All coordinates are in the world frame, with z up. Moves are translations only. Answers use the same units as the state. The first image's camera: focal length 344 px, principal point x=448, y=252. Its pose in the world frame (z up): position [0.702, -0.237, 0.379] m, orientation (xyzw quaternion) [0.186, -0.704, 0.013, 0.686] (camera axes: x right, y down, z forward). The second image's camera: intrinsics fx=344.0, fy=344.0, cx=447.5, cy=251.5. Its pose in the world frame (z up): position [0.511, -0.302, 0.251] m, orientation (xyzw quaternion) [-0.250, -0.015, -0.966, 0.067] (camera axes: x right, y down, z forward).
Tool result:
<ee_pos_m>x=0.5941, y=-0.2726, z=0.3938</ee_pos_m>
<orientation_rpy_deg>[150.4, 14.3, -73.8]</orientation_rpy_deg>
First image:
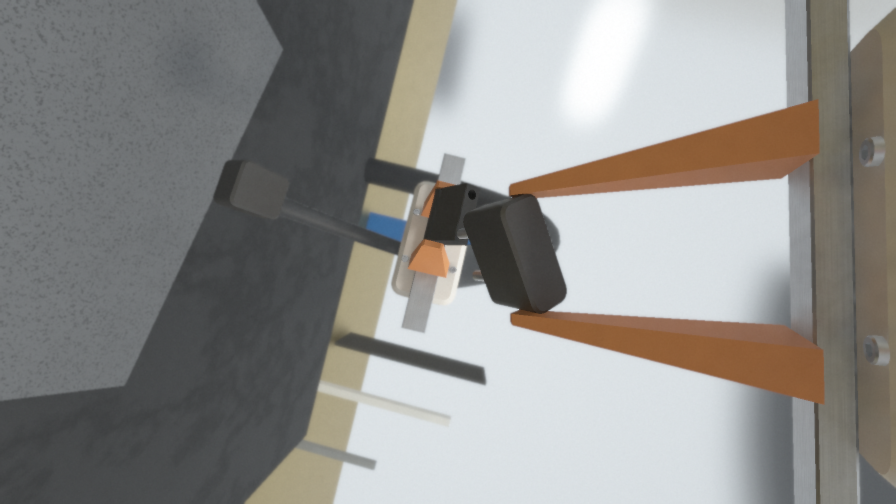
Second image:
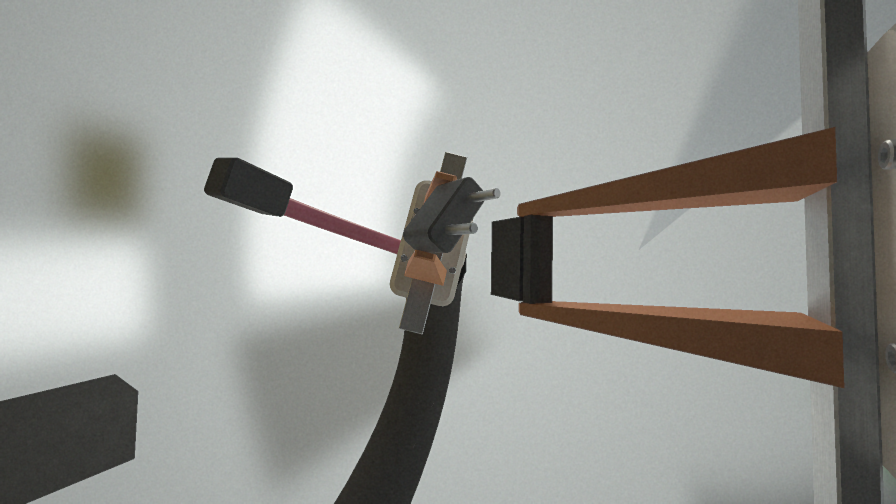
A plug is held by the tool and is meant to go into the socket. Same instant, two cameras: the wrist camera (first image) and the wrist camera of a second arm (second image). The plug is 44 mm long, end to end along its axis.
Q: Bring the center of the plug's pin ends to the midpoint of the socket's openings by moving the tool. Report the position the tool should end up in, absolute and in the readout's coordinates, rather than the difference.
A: x=0.5890, y=-0.2926, z=0.3889
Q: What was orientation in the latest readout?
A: [150.4, 14.3, -73.8]
